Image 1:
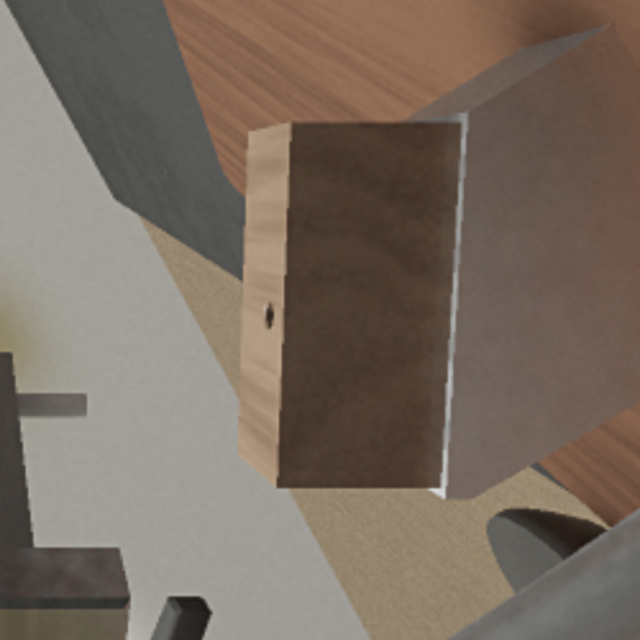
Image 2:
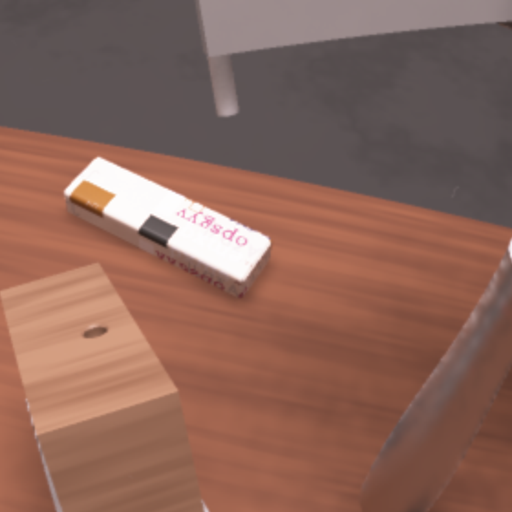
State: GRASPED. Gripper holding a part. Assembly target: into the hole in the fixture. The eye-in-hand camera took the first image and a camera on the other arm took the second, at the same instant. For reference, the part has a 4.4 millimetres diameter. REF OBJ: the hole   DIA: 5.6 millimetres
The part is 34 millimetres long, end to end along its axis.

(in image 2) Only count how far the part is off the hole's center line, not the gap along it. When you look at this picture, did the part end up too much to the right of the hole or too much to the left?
right

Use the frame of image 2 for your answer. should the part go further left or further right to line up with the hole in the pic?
further left

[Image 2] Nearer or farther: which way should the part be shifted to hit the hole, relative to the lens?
Farther

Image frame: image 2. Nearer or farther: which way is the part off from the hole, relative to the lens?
Nearer

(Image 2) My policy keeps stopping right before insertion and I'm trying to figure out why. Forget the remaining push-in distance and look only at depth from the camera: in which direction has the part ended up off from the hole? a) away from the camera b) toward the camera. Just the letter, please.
b
